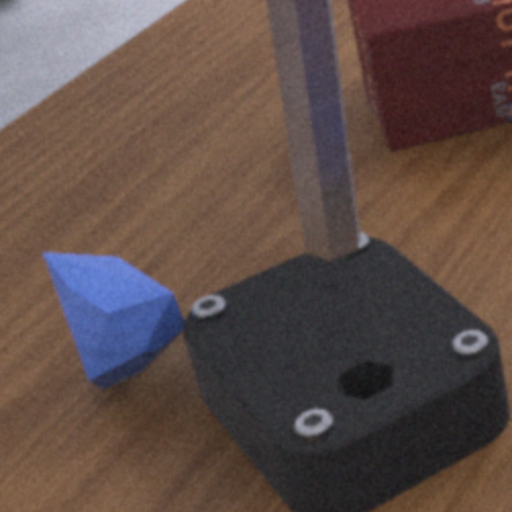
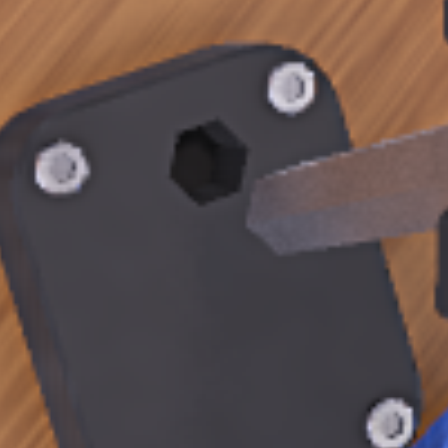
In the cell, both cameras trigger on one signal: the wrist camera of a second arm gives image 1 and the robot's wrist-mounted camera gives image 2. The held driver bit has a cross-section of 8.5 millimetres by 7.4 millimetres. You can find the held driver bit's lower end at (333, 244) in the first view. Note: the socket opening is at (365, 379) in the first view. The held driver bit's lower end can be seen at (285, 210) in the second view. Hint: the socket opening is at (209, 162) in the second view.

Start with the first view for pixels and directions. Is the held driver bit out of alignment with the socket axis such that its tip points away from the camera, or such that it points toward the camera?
Away
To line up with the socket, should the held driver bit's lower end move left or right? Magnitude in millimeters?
Right, 0.3 mm
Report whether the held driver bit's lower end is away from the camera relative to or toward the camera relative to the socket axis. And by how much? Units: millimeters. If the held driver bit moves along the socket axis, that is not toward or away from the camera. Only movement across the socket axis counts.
Away, 3.4 mm
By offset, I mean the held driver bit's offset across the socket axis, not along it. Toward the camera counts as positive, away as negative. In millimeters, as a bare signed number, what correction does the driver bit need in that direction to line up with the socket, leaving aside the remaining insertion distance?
3.4
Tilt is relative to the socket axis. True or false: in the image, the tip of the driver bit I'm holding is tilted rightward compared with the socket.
False
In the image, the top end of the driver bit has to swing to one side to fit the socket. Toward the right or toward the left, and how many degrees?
Toward the left, 4°
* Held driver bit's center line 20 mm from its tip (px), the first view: (317, 129)
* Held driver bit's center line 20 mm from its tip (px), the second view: (354, 195)
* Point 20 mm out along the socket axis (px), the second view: (276, 172)
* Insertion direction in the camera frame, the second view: [-0.41, 0.06, 0.91]
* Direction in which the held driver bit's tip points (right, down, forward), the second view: [-0.35, 0.20, 0.92]
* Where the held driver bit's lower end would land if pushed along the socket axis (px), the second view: (210, 195)
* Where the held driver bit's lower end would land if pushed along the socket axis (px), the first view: (360, 366)
